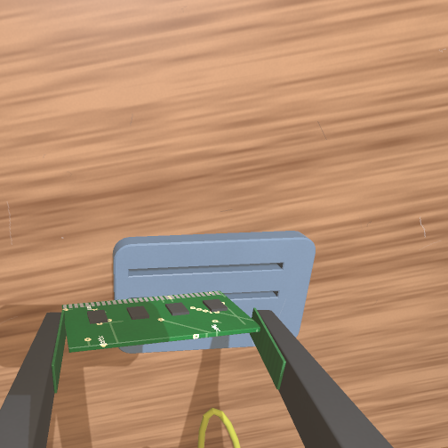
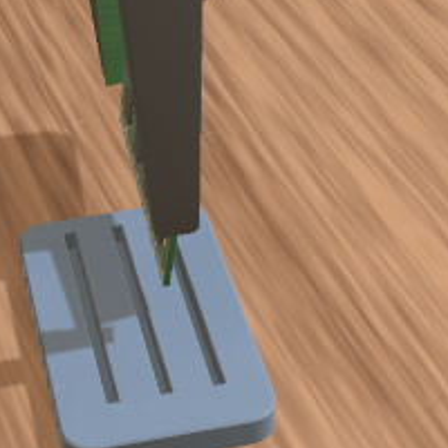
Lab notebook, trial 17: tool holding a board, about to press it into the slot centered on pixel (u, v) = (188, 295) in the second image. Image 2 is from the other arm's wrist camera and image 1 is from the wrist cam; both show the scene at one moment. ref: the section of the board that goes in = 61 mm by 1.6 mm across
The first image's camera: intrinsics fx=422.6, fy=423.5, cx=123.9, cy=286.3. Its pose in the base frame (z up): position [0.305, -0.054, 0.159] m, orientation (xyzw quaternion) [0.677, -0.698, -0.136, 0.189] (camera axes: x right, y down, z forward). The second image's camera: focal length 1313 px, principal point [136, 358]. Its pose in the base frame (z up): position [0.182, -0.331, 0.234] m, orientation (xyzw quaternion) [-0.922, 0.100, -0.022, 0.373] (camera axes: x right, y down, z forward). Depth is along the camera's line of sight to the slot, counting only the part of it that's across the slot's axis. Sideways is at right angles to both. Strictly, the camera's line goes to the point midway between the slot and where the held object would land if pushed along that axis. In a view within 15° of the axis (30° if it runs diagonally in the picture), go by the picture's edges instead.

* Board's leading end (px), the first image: [143, 299]
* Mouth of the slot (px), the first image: [206, 269]
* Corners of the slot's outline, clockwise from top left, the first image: [128, 270], [283, 263], [282, 269], [129, 276]
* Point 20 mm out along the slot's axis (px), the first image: [221, 292]
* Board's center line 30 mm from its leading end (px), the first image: [166, 335]
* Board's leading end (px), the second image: [142, 198]
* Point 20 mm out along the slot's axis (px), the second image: [188, 234]
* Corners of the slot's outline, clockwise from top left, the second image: [157, 218], [167, 216], [224, 382], [213, 384]
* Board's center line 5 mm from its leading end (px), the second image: [144, 184]
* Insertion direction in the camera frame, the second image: [0.03, 0.69, 0.72]
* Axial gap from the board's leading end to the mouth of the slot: 11.2 mm
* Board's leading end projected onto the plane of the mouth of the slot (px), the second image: [144, 231]
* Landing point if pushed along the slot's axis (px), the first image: [140, 286]
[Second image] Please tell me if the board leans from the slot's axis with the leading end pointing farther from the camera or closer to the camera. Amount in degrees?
Farther, 5.8°
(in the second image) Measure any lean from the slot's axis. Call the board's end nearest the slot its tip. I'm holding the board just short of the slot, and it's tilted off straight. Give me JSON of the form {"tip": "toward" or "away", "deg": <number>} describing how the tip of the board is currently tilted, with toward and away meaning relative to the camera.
{"tip": "away", "deg": 5.8}
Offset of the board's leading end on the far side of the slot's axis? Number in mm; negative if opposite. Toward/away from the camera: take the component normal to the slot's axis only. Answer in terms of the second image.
24.9
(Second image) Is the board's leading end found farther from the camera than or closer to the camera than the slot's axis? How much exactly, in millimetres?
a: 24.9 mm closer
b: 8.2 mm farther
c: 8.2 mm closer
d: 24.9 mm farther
d
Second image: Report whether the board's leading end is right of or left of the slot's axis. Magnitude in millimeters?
Left, 11.0 mm
